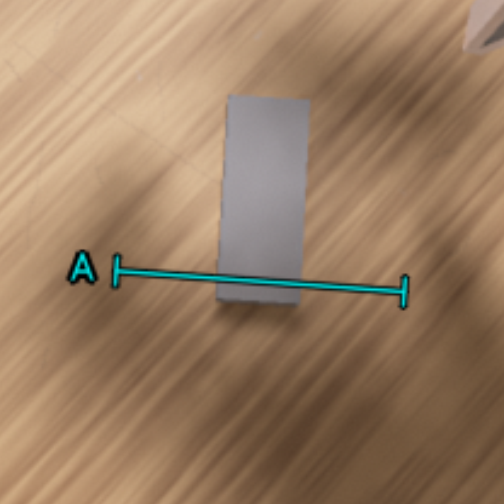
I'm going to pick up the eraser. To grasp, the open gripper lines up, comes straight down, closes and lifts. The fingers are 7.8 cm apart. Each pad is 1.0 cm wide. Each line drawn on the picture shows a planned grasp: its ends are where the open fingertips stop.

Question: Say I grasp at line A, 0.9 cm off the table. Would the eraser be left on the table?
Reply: No
